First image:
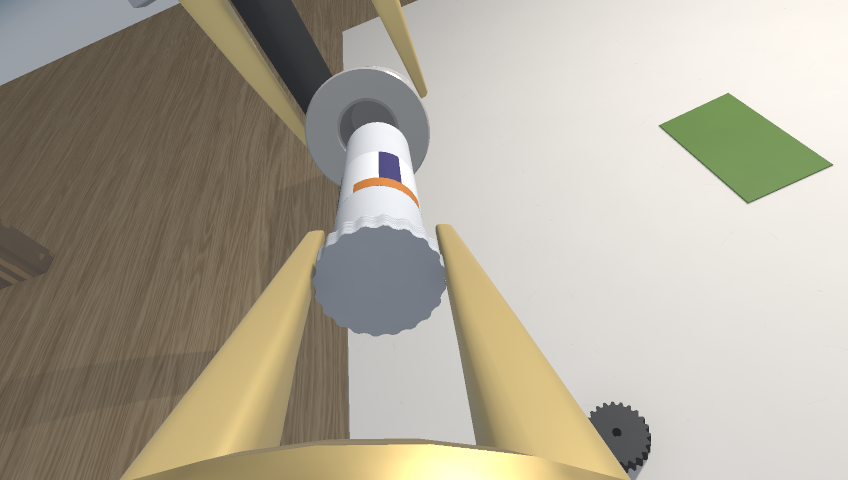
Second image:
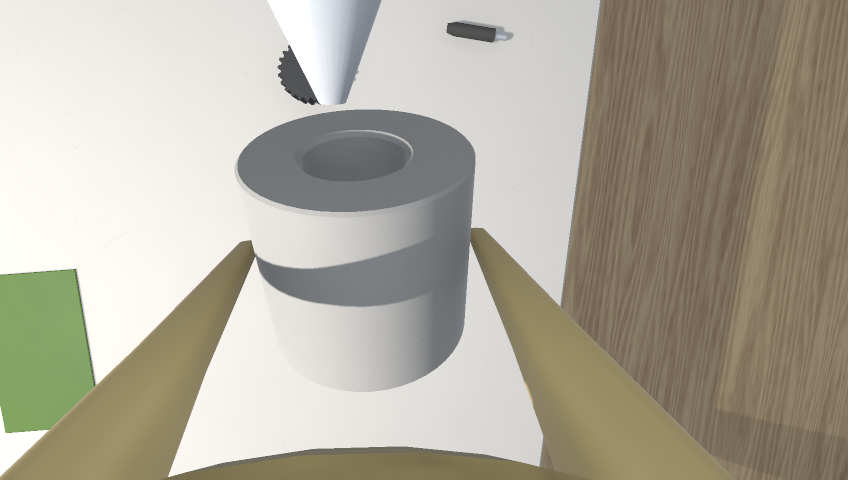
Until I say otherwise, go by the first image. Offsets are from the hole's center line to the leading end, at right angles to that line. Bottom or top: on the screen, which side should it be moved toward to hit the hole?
top
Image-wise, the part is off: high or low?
Low
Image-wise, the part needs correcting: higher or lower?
Higher
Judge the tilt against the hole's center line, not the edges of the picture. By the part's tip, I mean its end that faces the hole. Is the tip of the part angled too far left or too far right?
Too far left
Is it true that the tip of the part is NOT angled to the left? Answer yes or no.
no
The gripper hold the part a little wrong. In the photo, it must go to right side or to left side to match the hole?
Left side
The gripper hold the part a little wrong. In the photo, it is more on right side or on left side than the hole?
Right side
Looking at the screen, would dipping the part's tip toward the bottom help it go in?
Yes
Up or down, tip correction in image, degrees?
Down 9°
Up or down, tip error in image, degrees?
Up 9°
